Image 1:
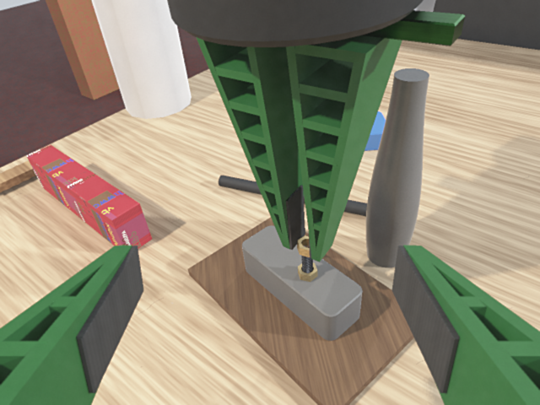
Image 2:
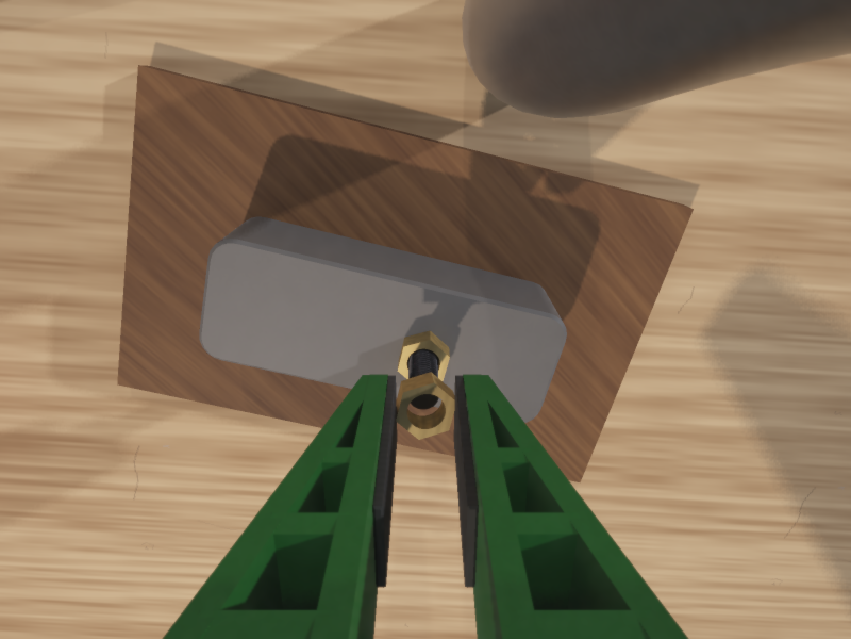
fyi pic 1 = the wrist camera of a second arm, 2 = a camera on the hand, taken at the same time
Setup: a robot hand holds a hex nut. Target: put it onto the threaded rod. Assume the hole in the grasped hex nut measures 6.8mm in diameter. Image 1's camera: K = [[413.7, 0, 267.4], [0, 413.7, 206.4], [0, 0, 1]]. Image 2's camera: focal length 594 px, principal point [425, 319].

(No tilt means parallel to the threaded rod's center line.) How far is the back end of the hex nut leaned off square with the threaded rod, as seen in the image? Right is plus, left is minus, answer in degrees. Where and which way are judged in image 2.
6°
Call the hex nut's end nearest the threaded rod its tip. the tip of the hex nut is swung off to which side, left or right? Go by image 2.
left
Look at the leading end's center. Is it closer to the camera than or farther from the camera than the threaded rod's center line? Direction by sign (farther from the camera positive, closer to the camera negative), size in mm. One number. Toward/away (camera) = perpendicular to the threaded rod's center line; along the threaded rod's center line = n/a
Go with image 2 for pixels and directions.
0
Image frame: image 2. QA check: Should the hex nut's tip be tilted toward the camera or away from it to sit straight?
The tip should be tilted 4° toward the camera.
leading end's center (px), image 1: [306, 250]
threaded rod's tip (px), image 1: [307, 251]
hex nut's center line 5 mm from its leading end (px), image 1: [307, 243]
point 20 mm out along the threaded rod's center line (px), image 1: [306, 222]
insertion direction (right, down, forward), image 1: [0.08, 0.77, 0.63]
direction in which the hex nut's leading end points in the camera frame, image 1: [-0.04, 0.77, 0.64]
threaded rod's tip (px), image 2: [423, 396]
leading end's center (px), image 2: [423, 399]
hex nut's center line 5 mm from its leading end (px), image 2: [426, 411]
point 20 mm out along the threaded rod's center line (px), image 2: [422, 460]
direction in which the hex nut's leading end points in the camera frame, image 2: [-0.10, -0.30, 0.95]
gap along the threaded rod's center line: 1 mm
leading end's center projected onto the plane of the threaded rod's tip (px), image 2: [423, 397]
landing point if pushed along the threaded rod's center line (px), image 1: [306, 251]
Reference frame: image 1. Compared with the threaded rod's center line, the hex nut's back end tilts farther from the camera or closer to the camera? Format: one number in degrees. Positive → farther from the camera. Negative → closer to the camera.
0
